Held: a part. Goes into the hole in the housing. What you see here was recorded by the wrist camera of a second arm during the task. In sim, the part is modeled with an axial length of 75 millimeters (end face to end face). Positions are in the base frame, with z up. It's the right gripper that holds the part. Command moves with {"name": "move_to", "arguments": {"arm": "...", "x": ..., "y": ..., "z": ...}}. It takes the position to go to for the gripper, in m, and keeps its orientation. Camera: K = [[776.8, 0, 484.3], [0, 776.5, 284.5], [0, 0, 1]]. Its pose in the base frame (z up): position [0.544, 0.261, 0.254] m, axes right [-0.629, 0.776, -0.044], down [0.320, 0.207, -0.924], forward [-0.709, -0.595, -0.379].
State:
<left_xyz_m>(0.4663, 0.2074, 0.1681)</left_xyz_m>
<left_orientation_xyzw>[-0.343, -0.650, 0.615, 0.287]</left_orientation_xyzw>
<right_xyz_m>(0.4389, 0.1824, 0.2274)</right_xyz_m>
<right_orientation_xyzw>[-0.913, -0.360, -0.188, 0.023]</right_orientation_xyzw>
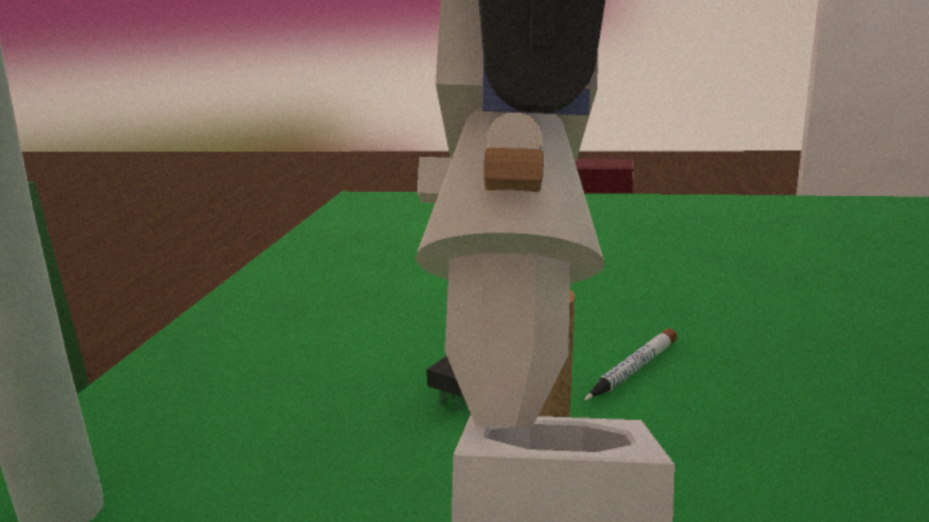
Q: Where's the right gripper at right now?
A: (0.4389, 0.1824, 0.2274)

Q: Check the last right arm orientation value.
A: [-0.913, -0.360, -0.188, 0.023]

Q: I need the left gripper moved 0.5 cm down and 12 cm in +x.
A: {"name": "move_to", "arguments": {"arm": "left", "x": 0.5863, "y": 0.2074, "z": 0.1631}}
